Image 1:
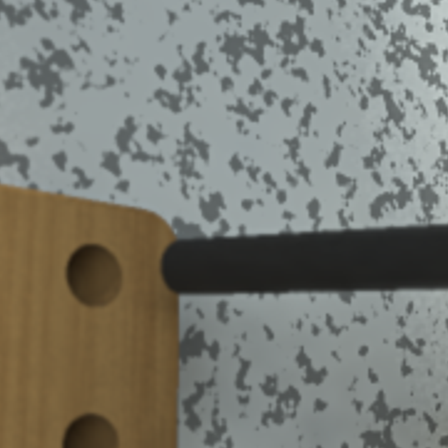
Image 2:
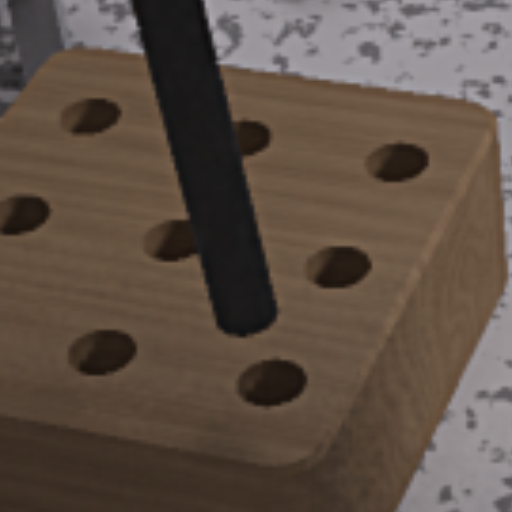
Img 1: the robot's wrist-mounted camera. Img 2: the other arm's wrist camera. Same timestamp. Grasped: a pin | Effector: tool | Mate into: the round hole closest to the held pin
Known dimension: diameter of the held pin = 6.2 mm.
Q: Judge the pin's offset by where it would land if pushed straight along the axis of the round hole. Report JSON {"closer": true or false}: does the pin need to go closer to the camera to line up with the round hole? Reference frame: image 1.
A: {"closer": true}

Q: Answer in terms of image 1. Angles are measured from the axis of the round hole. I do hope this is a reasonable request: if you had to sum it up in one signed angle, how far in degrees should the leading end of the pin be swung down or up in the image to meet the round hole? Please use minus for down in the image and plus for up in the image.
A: -4°

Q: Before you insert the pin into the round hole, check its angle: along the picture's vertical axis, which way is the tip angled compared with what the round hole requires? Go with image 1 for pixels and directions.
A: Up

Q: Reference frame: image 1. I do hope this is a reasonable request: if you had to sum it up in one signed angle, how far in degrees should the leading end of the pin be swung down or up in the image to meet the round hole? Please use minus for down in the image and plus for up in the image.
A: -4°
